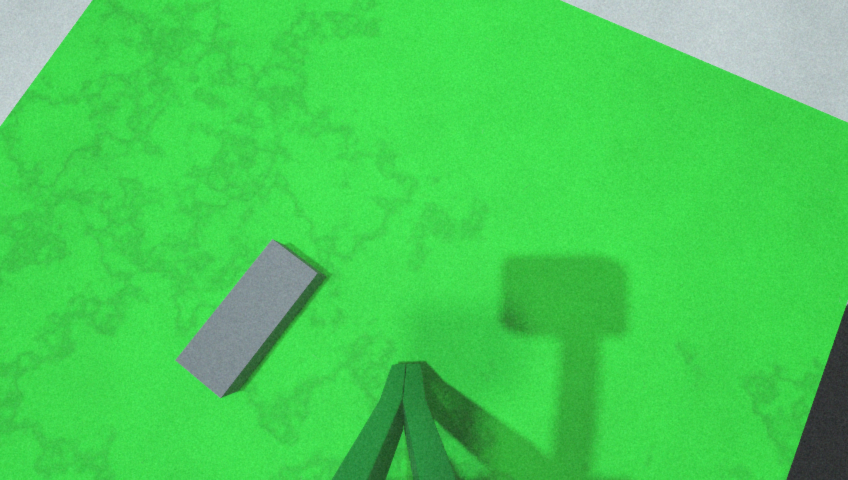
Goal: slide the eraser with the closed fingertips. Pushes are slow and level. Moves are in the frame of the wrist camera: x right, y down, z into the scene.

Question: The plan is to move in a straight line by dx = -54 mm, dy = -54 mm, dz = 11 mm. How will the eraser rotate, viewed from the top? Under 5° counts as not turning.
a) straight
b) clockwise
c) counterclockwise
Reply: c

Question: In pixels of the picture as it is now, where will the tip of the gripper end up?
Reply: (270, 230)
